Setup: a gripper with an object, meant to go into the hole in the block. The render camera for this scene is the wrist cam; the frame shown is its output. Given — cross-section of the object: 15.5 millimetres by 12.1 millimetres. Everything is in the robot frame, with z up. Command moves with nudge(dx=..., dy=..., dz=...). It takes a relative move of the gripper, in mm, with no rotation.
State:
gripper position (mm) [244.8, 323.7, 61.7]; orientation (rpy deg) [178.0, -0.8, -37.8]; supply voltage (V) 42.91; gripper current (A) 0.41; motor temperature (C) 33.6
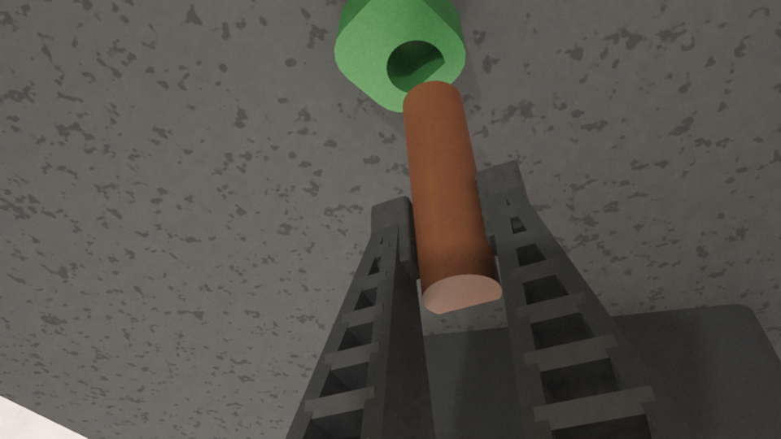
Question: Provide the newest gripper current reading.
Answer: 0.41 A
